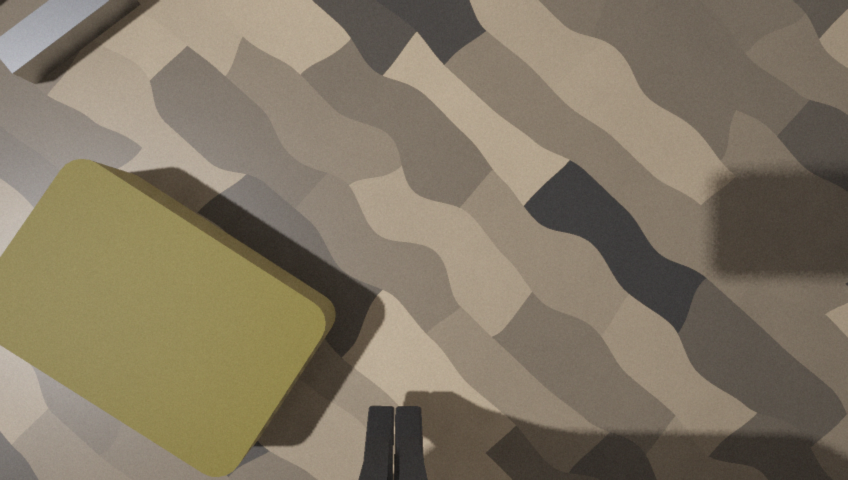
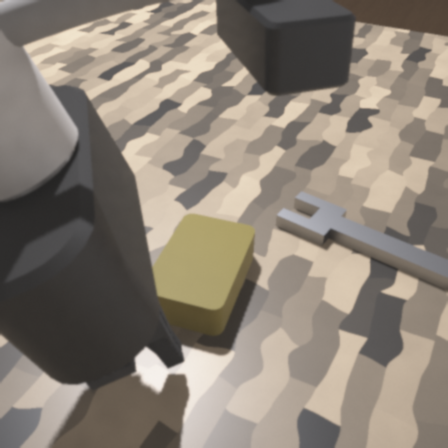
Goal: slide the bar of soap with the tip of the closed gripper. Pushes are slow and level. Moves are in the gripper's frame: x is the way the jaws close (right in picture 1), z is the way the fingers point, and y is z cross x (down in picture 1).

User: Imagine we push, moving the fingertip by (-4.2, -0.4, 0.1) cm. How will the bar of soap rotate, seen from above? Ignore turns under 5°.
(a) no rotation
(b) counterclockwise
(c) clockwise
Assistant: c
